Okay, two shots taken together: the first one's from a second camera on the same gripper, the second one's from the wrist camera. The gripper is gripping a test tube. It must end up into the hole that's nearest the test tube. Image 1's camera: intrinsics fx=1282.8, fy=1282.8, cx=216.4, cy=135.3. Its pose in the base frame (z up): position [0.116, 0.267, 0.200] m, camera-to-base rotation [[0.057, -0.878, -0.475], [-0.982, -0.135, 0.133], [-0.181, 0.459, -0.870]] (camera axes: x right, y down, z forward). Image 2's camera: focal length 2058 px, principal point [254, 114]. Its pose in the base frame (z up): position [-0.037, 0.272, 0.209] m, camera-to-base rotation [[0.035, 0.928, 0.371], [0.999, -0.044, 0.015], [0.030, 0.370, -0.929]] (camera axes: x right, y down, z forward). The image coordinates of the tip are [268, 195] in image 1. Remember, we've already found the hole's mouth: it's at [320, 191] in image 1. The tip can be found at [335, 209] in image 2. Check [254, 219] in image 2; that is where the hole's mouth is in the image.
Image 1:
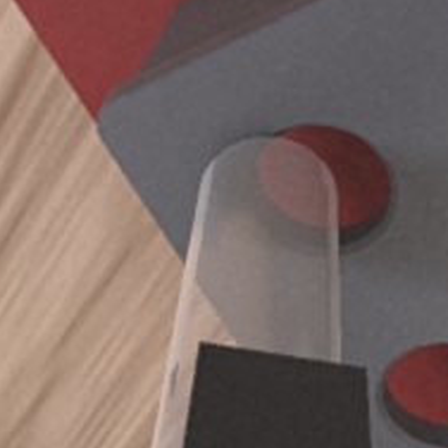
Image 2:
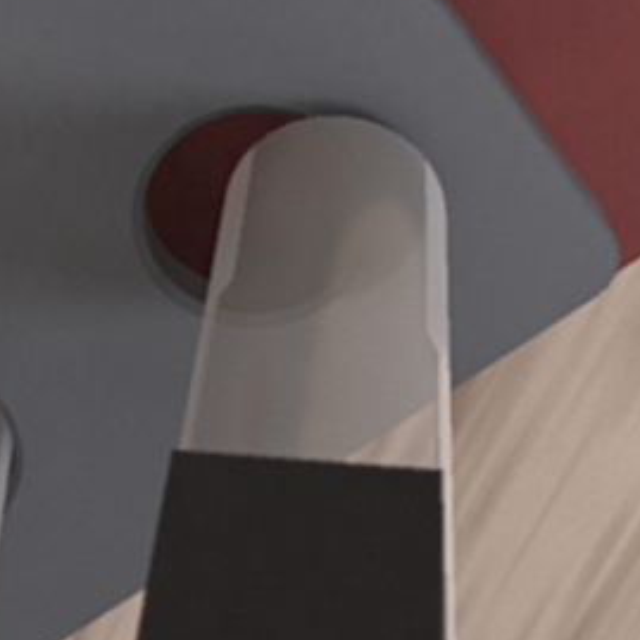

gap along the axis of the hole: 1.1 mm
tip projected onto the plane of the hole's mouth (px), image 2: [334, 204]
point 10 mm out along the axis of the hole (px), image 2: [258, 274]
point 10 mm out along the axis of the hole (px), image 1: [311, 232]
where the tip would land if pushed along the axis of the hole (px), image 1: [269, 190]
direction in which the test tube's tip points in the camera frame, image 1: [0.07, -0.42, 0.90]
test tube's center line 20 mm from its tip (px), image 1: [261, 276]
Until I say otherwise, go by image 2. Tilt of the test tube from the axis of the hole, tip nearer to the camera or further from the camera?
nearer
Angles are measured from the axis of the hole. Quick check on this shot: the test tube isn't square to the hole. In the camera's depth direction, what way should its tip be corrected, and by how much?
Away from the camera, 3°
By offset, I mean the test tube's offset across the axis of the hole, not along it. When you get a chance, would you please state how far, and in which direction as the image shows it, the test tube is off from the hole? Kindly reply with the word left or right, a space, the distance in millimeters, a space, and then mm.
right 6.6 mm
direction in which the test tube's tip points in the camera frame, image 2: [0.07, -0.42, 0.90]
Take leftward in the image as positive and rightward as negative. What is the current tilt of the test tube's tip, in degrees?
-6°
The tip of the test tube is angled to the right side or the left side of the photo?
It is angled to the right side.
